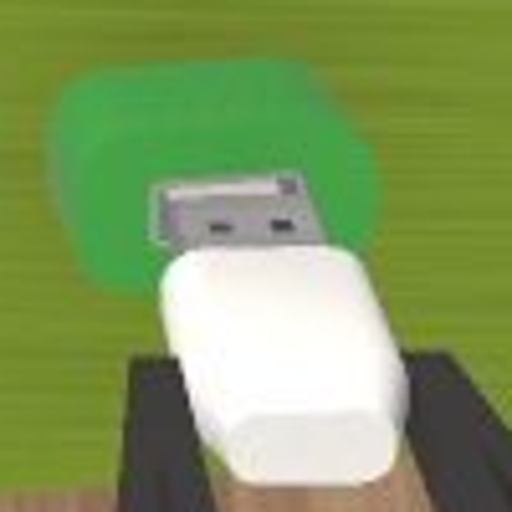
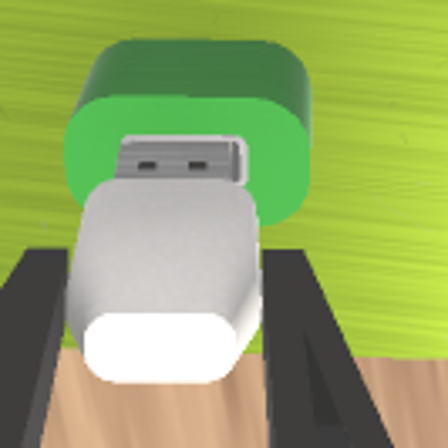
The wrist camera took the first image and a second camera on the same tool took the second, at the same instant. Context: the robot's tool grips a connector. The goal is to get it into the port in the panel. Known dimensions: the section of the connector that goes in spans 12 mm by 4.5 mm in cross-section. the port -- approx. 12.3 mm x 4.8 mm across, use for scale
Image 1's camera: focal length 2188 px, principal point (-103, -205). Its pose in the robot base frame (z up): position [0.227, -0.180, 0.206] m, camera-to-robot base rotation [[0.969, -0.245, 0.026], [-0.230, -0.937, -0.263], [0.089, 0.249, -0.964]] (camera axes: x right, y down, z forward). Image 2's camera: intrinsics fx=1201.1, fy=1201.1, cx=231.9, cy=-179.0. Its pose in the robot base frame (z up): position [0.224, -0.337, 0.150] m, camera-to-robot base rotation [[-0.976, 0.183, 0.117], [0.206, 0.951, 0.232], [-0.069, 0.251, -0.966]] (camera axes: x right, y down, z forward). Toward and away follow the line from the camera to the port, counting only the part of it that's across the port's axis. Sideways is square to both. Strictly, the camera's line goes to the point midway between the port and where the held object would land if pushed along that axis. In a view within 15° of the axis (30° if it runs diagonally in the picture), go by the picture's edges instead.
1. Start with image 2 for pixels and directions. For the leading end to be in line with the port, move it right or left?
right

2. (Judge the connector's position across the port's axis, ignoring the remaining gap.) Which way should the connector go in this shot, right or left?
It should go right.

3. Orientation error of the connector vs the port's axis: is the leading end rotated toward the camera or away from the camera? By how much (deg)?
away, 5.1°
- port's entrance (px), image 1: (227, 209)
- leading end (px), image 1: (239, 216)
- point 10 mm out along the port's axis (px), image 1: (254, 260)
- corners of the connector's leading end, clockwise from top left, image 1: (172, 194), (309, 192), (306, 237), (170, 240)
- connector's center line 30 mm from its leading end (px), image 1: (303, 418)
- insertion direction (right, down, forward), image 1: [-0.09, -0.25, 0.96]
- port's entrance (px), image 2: (184, 160)
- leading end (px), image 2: (174, 161)
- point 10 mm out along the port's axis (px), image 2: (173, 212)
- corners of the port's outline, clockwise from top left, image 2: (128, 140), (239, 142), (240, 181), (129, 179)
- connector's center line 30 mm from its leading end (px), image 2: (162, 321)
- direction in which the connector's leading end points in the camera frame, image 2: [-0.01, -0.18, 0.98]
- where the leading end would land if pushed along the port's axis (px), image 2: (175, 157)
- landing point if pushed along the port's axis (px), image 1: (237, 212)
